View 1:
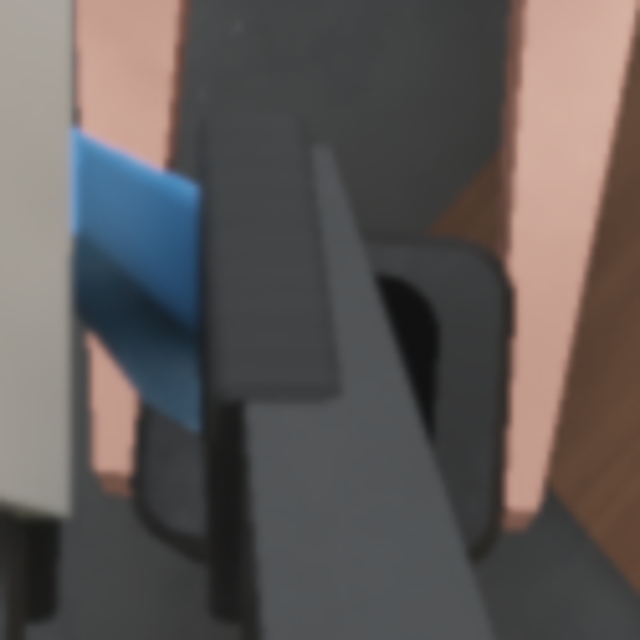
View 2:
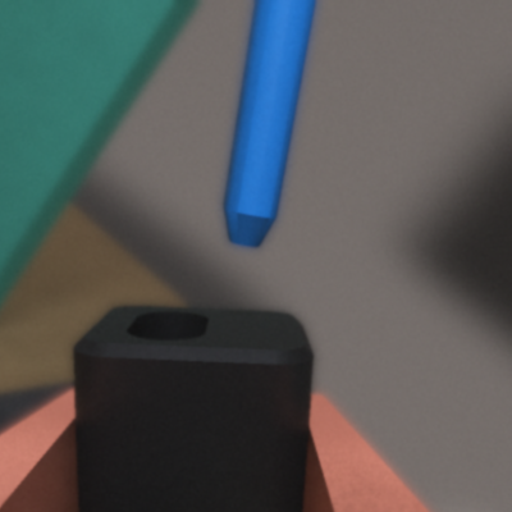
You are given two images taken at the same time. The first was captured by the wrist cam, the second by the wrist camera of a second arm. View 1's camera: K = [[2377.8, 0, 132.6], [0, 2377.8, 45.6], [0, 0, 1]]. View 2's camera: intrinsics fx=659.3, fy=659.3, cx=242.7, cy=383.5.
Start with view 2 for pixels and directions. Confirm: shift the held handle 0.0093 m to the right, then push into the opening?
No. That move goes the wrong way. Tilt the held handle's back end 7° to the left, pivoting on its leading end. Twist it 5° clockwise, as seen from its back end. Shift the held handle 0.0093 m to the left. Then push it straight in.

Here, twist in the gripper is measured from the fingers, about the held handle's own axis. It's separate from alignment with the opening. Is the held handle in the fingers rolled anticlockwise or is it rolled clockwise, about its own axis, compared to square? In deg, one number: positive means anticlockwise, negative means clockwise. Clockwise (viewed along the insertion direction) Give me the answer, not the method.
0

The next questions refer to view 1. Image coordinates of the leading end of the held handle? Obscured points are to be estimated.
[254, 363]

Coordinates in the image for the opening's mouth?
[373, 382]

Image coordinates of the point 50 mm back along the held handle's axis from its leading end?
[129, 256]

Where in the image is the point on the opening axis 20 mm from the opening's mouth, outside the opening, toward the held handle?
[385, 355]

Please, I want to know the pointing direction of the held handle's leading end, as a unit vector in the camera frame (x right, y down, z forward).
[0.18, 0.24, 0.95]

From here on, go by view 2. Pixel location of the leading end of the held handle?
[243, 243]

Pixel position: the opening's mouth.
[169, 324]

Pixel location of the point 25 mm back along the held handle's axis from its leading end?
[279, 27]

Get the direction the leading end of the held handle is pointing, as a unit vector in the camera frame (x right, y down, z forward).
[-0.17, 0.94, 0.30]

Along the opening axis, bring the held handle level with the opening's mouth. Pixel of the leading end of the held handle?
[239, 326]

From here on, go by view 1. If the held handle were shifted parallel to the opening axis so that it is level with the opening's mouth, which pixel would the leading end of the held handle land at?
[255, 377]
